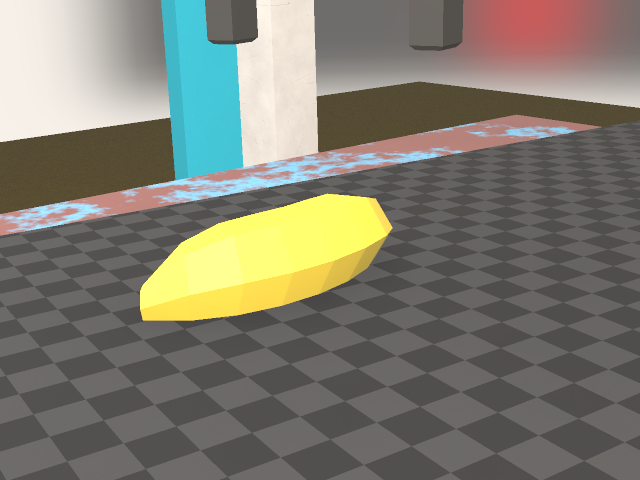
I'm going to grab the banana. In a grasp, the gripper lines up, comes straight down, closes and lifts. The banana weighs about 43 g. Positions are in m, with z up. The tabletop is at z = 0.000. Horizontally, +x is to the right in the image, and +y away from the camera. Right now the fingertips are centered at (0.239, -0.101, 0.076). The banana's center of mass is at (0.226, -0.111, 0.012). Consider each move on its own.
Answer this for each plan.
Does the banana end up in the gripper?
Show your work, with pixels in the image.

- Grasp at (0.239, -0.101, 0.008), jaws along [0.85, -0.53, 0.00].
Open fingertips: (256, 240) and (418, 267)
Their height above the table: 0.008 m
Way in: clear.
The fingers overlap it by 0.018 m from their tips.
Width at the pads: 0.030 m
Once gripped, the pads press on it about 5° from head-on.
Weight: about 43 g
Center of mass: (293, 250), 0.015 m horizontally from the middle of where it's gripped
The pads can hold that.
Answer: Yes

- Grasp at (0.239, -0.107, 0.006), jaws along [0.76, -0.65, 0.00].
Open fingertips: (262, 246) and (410, 283)
Their height above the table: 0.006 m
Way in: clear.
The fingers overlap it by 0.020 m from their tips.
Width at the pads: 0.029 m
Once gripped, the pads press on it head-on.
Weight: about 43 g
Center of mass: (293, 250), 0.013 m horizontally from the middle of where it's gripped
The pads can hold that.
Answer: Yes

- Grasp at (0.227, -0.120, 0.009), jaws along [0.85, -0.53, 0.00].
Open fingertips: (215, 255) and (383, 286)
Their height above the table: 0.009 m
Way in: clear.
The fingers overlap it by 0.017 m from their tips.
Width at the pads: 0.034 m
Once gripped, the pads press on it head-on.
Weight: about 43 g
Center of mass: (293, 250), 0.007 m horizontally from the middle of where it's gripped
The pads can hold that.
Answer: Yes

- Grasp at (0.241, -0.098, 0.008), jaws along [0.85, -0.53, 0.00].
Open fingertips: (262, 236) and (423, 263)
Their height above the table: 0.008 m
Way in: clear.
The fingers overlap it by 0.018 m from their tips.
Width at the pads: 0.029 m
Once gripped, the pads press on it head-on.
Weight: about 43 g
Center of mass: (293, 250), 0.020 m horizontally from the middle of where it's gripped
The pads can hold that.
Answer: Yes
